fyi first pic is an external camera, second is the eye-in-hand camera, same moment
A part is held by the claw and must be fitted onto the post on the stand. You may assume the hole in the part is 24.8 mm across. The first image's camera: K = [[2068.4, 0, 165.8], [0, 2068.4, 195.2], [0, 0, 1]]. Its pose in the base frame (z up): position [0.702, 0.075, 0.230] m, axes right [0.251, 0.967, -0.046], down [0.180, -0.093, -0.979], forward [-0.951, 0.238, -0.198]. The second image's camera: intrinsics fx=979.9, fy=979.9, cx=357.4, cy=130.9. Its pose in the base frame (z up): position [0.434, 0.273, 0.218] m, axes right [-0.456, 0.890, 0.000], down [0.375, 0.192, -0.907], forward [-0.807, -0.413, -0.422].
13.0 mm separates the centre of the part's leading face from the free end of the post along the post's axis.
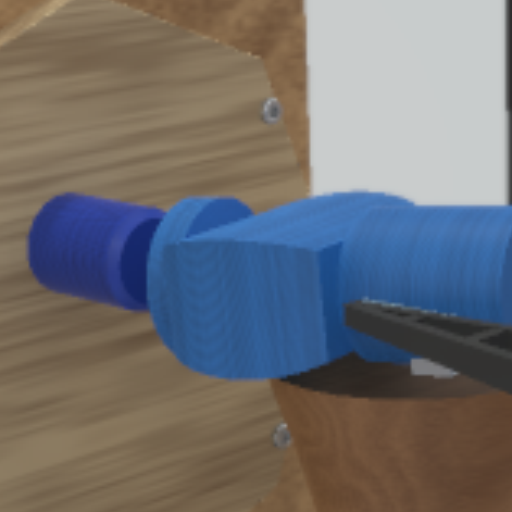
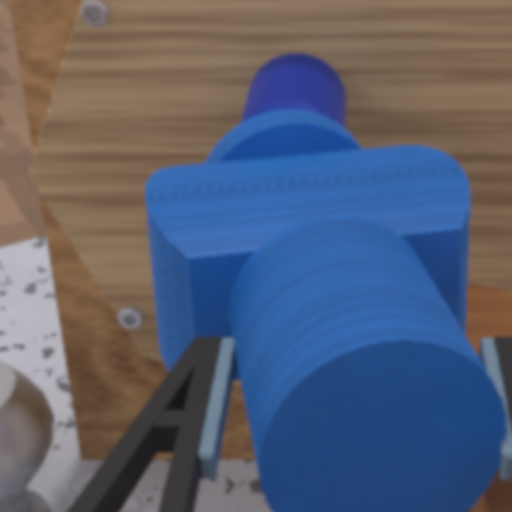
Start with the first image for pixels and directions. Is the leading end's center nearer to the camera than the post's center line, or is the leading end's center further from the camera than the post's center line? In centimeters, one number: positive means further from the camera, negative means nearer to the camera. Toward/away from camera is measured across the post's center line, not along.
0.07
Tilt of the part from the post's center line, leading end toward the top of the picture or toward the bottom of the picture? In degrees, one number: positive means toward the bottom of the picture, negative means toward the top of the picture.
9
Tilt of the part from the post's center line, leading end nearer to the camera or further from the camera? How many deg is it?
nearer, 10°
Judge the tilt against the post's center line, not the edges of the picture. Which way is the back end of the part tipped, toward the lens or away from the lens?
Away from the lens
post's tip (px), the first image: (152, 261)
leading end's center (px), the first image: (193, 278)
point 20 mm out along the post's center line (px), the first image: (215, 274)
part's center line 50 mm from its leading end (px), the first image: (399, 284)
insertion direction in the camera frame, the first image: [-0.66, -0.12, 0.74]
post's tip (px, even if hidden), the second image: (289, 154)
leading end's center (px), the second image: (285, 192)
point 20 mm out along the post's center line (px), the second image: (282, 201)
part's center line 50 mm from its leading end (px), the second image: (336, 323)
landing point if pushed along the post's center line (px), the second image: (289, 162)
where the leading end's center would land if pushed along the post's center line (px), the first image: (153, 269)
